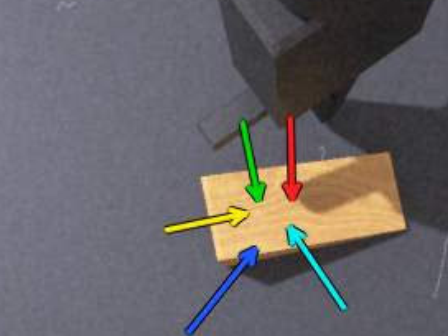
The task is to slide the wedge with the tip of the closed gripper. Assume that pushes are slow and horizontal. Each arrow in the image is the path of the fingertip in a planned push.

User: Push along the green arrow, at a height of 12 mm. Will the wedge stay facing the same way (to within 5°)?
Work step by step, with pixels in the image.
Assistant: The push goes from [242, 122] to [258, 199].
In the image, it goes mostly down.
The center of mass is at [283, 211].
The push's line passes left of the center of mass.
Pushing down, left of the center of mass, turns it counterclockwise.
Answer: No.
